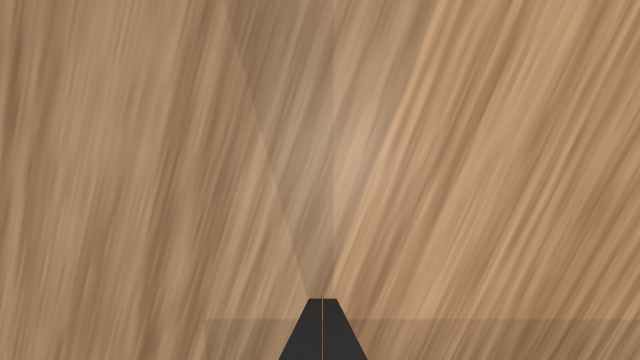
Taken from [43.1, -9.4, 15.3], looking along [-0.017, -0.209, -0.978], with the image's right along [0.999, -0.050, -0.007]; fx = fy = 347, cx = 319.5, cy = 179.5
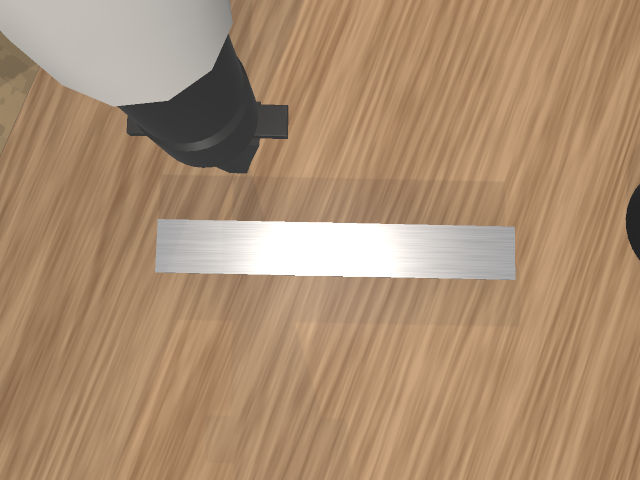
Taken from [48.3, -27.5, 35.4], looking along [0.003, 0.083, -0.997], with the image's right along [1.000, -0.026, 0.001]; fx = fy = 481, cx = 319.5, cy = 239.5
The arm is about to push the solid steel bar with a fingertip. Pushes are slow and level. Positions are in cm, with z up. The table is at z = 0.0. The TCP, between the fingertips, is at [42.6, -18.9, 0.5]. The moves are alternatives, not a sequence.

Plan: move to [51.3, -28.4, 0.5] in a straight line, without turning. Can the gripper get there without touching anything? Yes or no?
No

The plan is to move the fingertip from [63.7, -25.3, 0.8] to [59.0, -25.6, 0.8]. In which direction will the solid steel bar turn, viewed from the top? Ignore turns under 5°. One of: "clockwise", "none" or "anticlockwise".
none

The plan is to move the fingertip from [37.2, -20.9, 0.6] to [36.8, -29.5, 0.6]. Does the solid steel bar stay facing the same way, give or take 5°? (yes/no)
no

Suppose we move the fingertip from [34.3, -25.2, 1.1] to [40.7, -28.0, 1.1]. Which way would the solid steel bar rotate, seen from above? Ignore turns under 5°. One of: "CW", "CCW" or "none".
CCW

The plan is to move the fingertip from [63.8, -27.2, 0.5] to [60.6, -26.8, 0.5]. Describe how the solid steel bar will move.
It slides along with almost no turn.

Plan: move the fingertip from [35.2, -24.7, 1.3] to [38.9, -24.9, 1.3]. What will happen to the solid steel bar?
It slides along with almost no turn.

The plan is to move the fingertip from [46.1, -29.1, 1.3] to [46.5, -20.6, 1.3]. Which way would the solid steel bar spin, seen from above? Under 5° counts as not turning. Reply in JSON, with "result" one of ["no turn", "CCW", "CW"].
{"result": "CW"}

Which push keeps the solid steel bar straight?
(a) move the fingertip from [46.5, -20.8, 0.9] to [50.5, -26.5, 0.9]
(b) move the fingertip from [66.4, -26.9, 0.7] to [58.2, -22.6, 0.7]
(a)

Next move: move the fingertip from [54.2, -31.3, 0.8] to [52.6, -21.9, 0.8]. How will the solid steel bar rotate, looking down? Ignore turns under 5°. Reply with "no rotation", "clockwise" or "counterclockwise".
counterclockwise

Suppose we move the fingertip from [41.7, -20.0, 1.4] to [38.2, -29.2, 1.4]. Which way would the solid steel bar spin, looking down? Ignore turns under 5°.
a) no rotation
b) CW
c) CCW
c
